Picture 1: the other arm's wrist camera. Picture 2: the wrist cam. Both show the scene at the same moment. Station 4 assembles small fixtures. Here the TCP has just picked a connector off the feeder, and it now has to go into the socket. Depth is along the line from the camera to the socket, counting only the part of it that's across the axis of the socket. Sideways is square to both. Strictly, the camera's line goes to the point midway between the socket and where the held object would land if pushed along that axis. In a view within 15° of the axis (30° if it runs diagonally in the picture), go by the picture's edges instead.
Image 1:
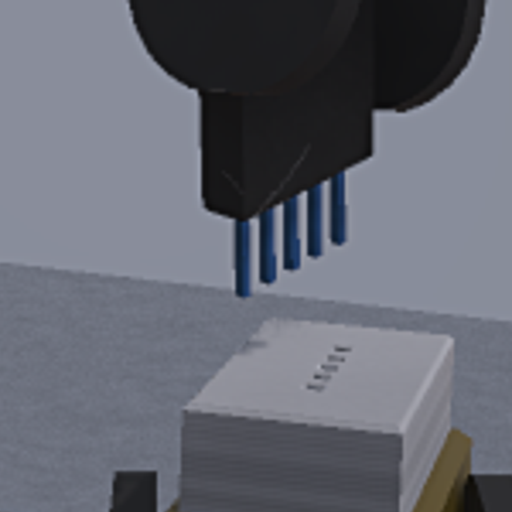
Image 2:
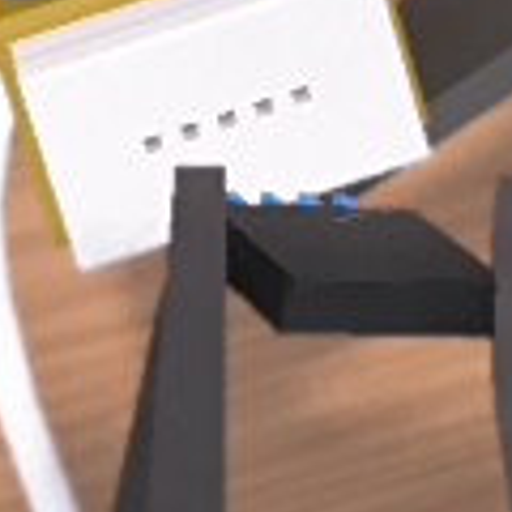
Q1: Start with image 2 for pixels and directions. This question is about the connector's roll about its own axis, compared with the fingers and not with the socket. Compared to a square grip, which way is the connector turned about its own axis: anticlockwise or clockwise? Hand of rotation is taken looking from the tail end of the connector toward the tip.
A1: Clockwise
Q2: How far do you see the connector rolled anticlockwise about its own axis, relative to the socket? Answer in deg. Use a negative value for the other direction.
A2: -27
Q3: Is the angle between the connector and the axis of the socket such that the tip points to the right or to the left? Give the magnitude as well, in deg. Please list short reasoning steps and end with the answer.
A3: Tip at (265, 197)
10 mm back along its center line: (332, 253)
If it were straight, that would be at (295, 267)
The difference has a component of 39.2 px to the right
At about 16.96 px/mm, that's 39.2 / 16.96 = 2.3 mm
Its tail end leans asin(2.3 / 10) = 13° that way, so its tip points to the left
So: 13 deg left
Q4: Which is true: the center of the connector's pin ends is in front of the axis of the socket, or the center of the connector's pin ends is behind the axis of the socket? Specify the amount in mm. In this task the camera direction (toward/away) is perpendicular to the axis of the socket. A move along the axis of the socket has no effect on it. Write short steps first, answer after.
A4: Image 2: tip at (265, 197), socket at (228, 121)
Image 1: tip at (291, 268), socket at (327, 366)
Let g be the gap along the axis, d the offset away from image 2's camera, and s the offset to the right in image 2
s ≈ 0.3 mm
In image 2 it looks 5.2 mm out along the axis: 0.41 g + 0.91 d = 5.2
In image 1 it looks 6.4 mm out along the axis: 0.96 g + 0.02 d - 0.26 s = 6.4
Solving: g = 6.7 mm, d = 2.7 mm
So: 2.7 mm behind
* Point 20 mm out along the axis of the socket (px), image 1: (341, 73)
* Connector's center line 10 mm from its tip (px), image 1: (289, 130)
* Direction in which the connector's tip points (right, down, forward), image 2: [-0.33, -0.13, 0.94]
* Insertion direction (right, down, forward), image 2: [-0.11, -0.20, 0.97]
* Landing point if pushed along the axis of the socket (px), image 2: (247, 154)
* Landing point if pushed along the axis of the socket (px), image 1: (287, 364)
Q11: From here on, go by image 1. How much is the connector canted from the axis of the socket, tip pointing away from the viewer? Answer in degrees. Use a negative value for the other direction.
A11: 13
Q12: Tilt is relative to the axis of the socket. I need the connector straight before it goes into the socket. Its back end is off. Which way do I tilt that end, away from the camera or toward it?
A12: Away from the camera.
